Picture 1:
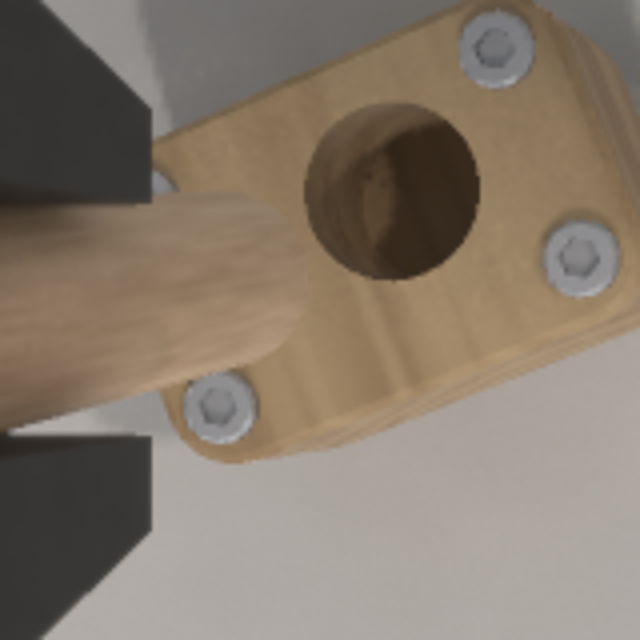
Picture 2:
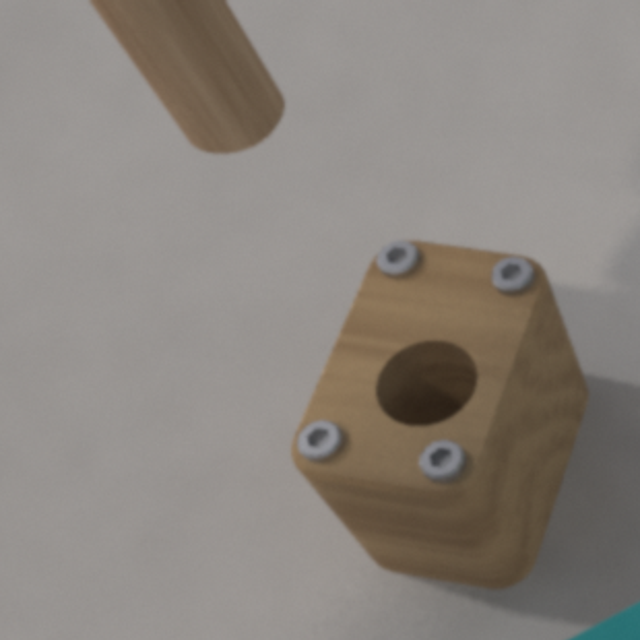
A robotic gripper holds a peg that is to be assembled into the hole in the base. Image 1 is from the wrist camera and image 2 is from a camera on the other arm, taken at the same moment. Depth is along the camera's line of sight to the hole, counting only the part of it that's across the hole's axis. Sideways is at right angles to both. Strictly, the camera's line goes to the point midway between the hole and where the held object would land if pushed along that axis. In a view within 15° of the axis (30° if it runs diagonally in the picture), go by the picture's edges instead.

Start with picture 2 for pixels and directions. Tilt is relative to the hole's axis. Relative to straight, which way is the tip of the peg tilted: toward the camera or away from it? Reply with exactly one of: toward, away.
toward
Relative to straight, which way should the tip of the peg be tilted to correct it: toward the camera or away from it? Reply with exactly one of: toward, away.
away
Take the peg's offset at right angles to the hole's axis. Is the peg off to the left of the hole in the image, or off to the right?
It's off to the left.
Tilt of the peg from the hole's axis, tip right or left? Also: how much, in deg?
2° right
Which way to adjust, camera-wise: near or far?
Near.
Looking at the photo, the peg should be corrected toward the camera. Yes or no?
Yes
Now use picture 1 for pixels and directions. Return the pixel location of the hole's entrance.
[391, 191]
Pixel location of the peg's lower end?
[227, 278]
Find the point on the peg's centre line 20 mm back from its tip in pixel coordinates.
[135, 293]
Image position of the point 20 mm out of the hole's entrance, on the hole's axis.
[335, 178]
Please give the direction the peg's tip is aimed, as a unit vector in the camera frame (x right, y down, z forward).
[0.31, -0.06, 0.95]
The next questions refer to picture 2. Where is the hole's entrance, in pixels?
[426, 382]
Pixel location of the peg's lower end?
[239, 122]
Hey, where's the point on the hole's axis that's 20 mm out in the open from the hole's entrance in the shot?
[383, 306]
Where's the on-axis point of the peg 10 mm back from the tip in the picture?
[196, 57]
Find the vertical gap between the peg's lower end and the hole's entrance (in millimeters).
52.0
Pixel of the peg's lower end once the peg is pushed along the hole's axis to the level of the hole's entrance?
[383, 359]
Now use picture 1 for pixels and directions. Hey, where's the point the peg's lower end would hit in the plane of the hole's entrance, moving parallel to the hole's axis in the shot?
[395, 289]
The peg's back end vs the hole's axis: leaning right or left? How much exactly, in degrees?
0°
